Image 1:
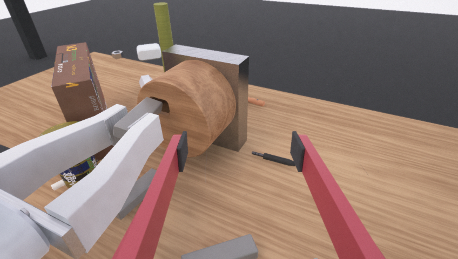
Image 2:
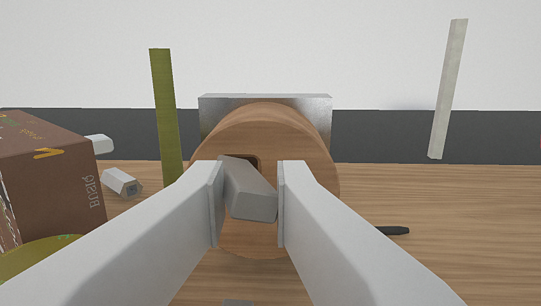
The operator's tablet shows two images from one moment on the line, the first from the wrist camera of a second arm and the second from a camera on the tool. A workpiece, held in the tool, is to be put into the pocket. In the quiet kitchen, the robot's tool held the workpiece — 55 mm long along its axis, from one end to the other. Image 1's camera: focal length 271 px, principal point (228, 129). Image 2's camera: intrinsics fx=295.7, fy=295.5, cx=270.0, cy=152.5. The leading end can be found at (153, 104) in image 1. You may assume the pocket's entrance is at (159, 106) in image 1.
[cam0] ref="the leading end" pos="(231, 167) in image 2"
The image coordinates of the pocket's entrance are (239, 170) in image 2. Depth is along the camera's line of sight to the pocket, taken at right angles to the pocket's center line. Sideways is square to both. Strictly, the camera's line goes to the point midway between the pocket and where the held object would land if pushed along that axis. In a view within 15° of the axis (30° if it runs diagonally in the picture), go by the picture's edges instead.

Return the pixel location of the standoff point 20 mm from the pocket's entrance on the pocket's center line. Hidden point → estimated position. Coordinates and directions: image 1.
(144, 116)
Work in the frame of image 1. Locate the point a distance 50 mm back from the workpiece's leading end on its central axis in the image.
(126, 130)
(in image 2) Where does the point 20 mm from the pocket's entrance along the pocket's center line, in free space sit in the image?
(233, 186)
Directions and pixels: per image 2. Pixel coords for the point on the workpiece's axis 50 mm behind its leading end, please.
(253, 201)
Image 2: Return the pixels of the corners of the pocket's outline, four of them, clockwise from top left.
(220, 157), (257, 158), (257, 181), (221, 181)
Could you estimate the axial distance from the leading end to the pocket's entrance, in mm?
2.7 mm
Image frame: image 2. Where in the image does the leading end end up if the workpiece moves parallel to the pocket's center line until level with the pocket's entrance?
(232, 165)
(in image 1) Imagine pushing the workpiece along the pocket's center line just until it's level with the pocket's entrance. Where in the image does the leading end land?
(155, 102)
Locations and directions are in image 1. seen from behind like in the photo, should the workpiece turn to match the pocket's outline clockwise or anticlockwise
anticlockwise
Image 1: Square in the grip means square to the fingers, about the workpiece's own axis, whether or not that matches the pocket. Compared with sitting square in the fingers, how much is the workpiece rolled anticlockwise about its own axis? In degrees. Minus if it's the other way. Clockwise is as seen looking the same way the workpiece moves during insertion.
-15
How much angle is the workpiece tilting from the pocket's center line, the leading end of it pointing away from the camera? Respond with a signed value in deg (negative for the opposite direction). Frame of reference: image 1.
18
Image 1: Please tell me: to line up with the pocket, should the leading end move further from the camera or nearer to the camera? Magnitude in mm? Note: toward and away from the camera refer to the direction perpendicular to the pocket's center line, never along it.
nearer, 1.2 mm
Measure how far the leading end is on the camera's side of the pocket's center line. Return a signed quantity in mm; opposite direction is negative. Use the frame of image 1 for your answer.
-1.2
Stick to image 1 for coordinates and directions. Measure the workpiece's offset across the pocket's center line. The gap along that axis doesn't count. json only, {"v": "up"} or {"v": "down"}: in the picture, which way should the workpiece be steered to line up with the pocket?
{"v": "down"}
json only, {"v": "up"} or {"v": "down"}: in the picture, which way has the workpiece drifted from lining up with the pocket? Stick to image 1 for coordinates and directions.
{"v": "up"}
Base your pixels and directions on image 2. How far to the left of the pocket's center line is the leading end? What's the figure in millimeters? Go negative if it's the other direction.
4.2
